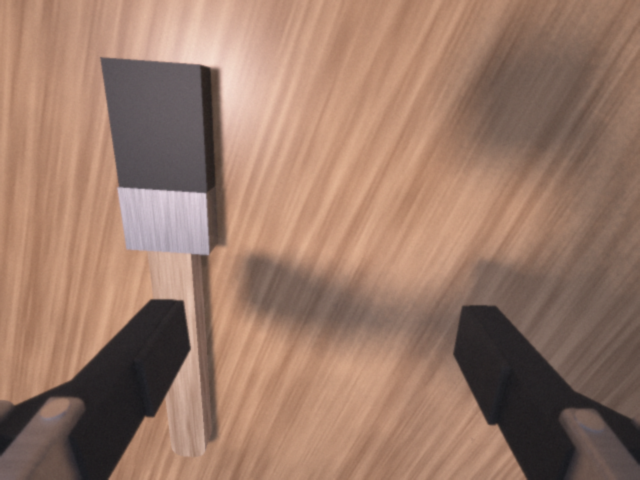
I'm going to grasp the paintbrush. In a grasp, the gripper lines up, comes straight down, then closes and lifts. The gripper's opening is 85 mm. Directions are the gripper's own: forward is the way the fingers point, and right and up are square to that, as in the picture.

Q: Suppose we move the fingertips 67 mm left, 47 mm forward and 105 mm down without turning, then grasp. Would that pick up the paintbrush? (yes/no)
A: yes

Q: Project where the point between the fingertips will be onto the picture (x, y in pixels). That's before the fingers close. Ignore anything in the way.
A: [198, 435]

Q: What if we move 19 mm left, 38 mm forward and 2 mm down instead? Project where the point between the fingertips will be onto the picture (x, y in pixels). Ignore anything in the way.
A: [278, 276]

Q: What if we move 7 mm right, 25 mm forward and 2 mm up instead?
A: [341, 284]

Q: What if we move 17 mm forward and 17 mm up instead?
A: [323, 255]

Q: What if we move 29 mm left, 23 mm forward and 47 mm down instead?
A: [253, 387]

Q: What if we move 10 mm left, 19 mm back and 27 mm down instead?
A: [284, 443]

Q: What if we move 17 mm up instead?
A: [322, 278]

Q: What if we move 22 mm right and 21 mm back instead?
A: [403, 375]

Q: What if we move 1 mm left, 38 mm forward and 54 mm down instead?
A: [320, 375]
